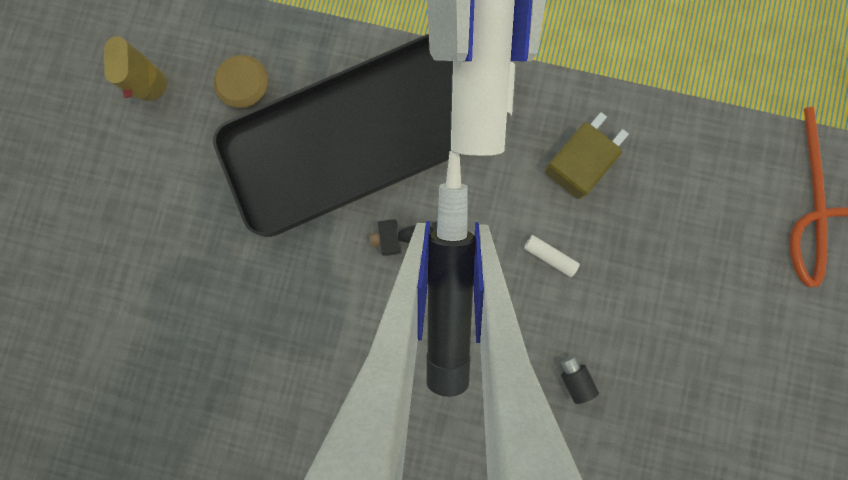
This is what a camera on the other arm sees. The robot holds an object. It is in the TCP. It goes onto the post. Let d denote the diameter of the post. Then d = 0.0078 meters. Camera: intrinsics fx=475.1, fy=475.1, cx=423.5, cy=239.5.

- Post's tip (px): (454, 151)
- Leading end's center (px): (477, 150)
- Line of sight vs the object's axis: 79.2 degrees
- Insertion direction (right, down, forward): [-0.01, 0.93, 0.37]
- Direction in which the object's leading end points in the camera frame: [-0.01, 0.93, 0.37]
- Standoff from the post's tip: 0 mm
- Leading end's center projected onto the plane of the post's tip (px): (477, 151)
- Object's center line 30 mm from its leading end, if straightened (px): (483, 14)
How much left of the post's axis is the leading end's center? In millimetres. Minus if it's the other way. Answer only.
-6
